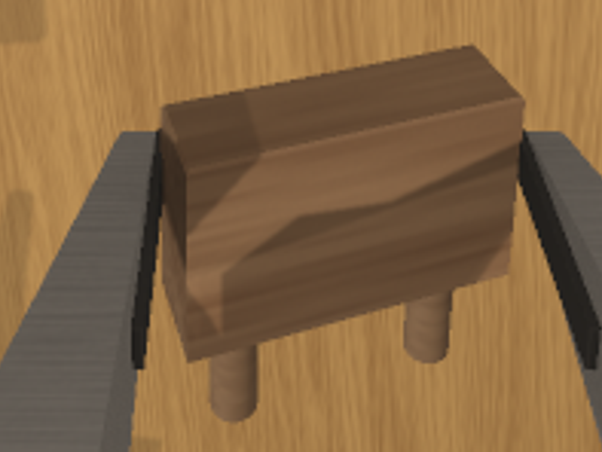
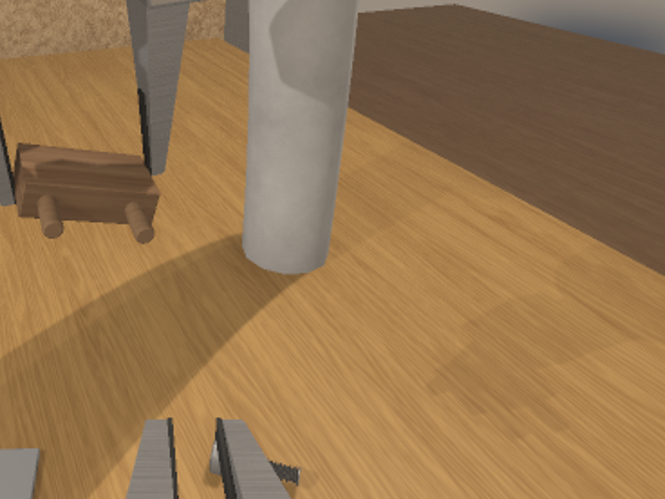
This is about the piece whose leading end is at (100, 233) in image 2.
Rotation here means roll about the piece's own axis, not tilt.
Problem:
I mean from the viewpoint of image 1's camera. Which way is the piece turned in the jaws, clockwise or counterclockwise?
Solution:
Counterclockwise
